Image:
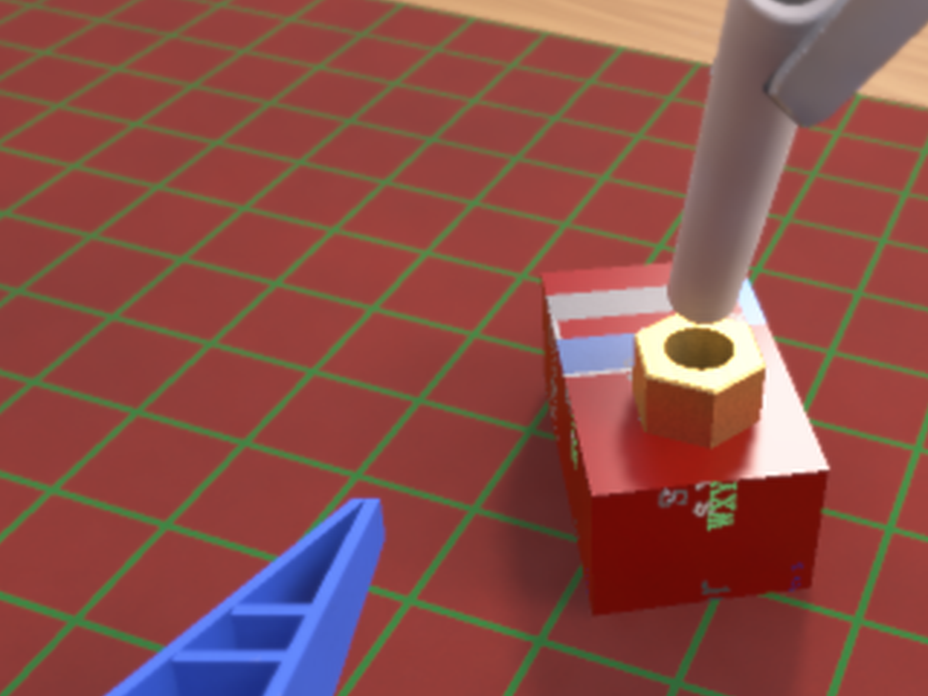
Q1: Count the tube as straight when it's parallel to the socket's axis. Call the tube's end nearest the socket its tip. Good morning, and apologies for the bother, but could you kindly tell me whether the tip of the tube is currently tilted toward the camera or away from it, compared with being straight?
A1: Away
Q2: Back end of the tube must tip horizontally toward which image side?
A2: Left
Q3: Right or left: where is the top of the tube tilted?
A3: right
